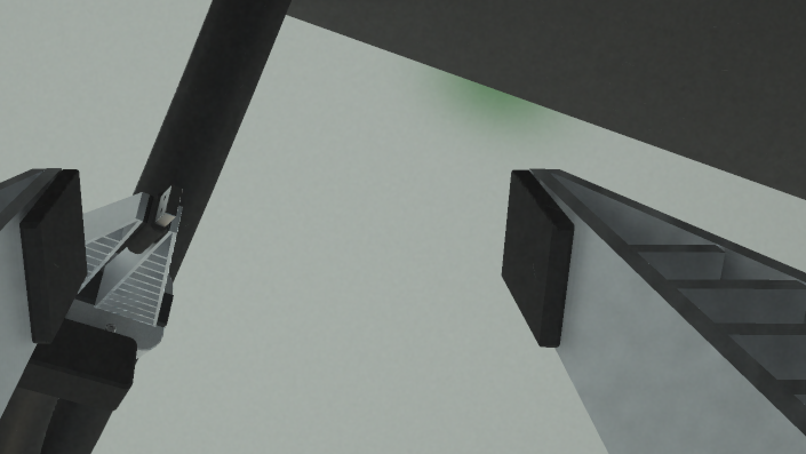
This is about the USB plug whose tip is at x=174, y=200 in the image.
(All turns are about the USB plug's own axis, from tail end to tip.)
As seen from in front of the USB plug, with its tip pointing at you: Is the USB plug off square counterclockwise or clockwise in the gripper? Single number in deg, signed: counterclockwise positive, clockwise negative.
-0.4
